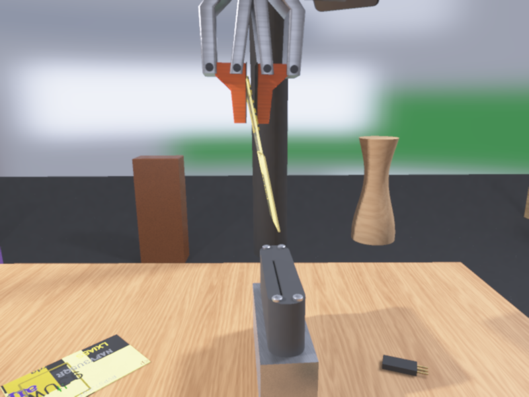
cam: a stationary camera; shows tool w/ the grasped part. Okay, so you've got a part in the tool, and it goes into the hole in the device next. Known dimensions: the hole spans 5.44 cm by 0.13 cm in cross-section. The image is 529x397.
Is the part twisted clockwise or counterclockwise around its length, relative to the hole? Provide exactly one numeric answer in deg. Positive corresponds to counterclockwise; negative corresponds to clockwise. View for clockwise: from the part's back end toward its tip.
1

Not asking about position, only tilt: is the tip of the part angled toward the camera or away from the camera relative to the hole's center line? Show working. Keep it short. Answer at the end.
If it were straight, the part would be seen about 73° from end-on
It's seen about 78° from end-on
Its back end leans 78 - 73 = 5° away from the camera, so its tip points toward the camera
=> toward

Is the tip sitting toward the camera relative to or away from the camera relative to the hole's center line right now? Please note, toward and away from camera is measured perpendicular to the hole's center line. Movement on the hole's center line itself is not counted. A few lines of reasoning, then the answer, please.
Tip at (274, 222), hole at (277, 275)
Gap along the axis ≈ 41.3 mm
Pushed straight in, it lands at (274, 283)
Its miss has a component of 7.2 px toward the camera
Scale that way ≈ 0.66 px/mm
Offset = 7.2 / 0.66 = 10.9 mm
=> toward

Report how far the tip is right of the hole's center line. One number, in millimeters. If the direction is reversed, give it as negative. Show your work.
Tip at (274, 222), hole at (277, 275)
Gap along the axis ≈ 41.3 mm
Pushed straight in, it lands at (274, 283)
Its miss has a component of 2.4 px left
Scale that way ≈ 1.5 px/mm
Offset = 2.4 / 1.5 = 1.6 mm
=> -1.6

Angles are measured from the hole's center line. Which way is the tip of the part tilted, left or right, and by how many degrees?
Right, 11 degrees
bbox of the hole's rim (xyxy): [272, 260, 282, 294]
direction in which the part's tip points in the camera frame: [0.20, 0.97, 0.15]
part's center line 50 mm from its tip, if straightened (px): (274, 142)
